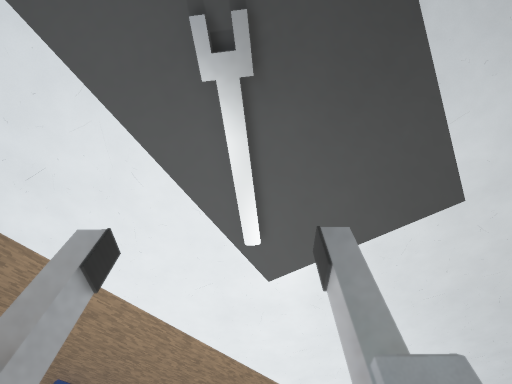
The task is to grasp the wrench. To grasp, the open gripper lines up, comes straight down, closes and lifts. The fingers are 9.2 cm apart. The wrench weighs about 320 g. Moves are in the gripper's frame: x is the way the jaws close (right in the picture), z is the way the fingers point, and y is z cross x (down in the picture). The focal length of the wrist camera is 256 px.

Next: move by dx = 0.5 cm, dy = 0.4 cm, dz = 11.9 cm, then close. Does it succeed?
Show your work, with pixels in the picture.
Open fingertips: [185, 147] and [292, 146]
Their height above the table: 0.4 cm
Way in: clear.
The fingers overlap it by 0.6 cm from their tips.
Width at the pads: 1.8 cm
Once gripped, the pads press on it head-on.
Weight: about 320 g
Center of mass: [238, 145], 0.2 cm horizontally from the middle of where it's gripped
The pads can hold that.
Answer: Yes
